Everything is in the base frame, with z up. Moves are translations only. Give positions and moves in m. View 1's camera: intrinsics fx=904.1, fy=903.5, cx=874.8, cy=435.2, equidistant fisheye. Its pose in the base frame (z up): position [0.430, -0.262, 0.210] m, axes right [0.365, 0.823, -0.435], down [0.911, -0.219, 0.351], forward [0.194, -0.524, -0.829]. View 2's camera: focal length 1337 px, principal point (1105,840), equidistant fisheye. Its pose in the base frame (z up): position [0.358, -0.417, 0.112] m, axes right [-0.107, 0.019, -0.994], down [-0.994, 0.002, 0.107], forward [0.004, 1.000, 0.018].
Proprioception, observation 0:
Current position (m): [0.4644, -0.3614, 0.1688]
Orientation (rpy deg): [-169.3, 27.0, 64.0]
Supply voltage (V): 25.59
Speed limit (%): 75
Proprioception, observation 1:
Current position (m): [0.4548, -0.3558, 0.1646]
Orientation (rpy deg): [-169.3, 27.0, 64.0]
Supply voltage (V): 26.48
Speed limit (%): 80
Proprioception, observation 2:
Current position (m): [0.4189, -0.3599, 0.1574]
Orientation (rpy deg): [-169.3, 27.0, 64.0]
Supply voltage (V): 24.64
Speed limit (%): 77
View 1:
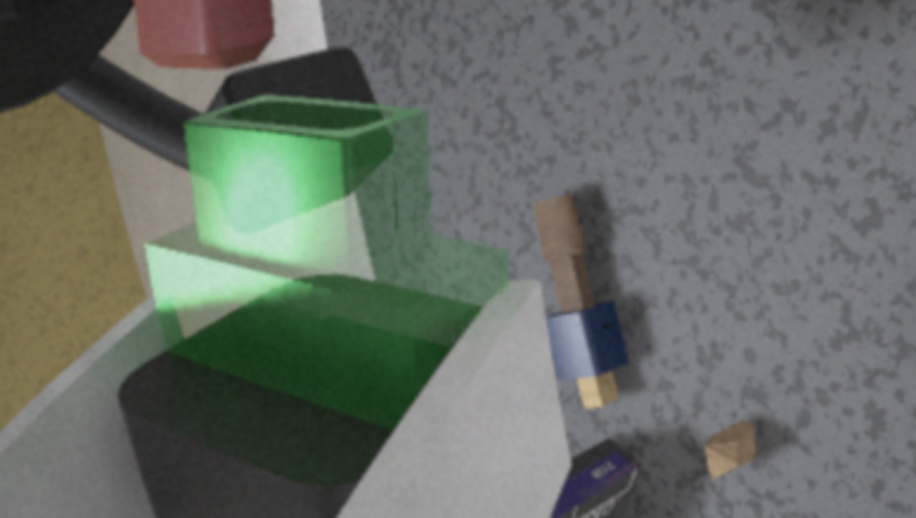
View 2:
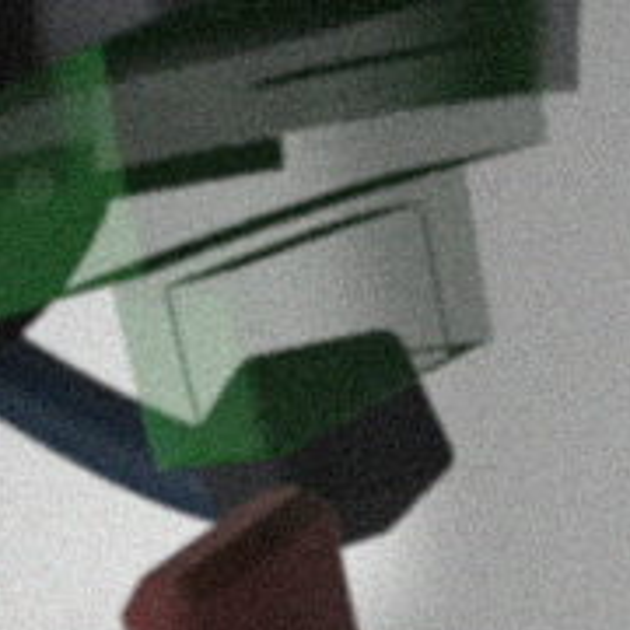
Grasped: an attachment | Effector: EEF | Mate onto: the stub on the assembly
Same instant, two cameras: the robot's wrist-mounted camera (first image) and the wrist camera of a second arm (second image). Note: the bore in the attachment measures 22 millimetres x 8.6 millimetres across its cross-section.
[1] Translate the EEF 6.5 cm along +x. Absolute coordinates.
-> [0.4839, -0.3599, 0.1574]

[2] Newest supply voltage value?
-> 24.64 V

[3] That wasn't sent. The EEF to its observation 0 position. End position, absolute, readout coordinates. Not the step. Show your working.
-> Now at [0.4189, -0.3599, 0.1574]
Move by [0.0455, -0.0015, 0.0114]
x: 0.4189 + 0.0455 = 0.4644
y: -0.3599 - 0.0015 = -0.3614
z: 0.1574 + 0.0114 = 0.1688
Answer: [0.4644, -0.3614, 0.1688]
